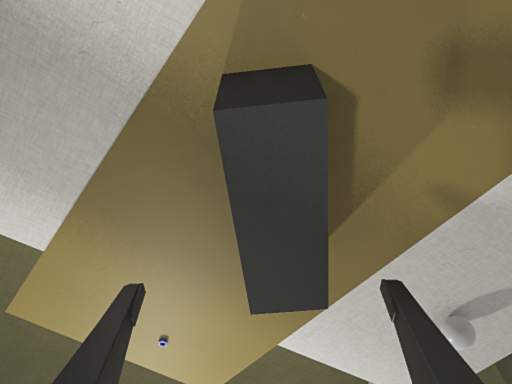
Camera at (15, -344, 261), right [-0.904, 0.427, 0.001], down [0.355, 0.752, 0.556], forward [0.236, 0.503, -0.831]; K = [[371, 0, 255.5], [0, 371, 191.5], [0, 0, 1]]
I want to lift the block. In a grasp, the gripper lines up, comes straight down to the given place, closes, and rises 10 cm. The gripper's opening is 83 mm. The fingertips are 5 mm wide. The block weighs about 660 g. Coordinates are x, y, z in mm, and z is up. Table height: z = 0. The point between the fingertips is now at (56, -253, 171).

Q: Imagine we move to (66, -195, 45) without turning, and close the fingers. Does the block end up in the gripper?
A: Yes.
